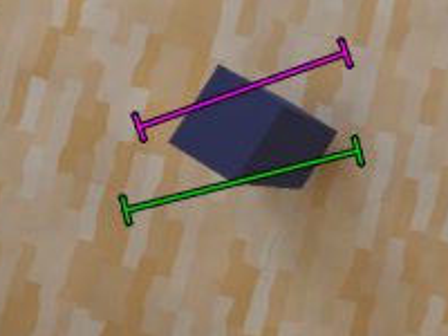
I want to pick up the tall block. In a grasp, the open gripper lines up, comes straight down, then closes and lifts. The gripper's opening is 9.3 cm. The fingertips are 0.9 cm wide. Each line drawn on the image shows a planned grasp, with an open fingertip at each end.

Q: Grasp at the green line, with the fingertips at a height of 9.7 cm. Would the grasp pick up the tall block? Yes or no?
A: No
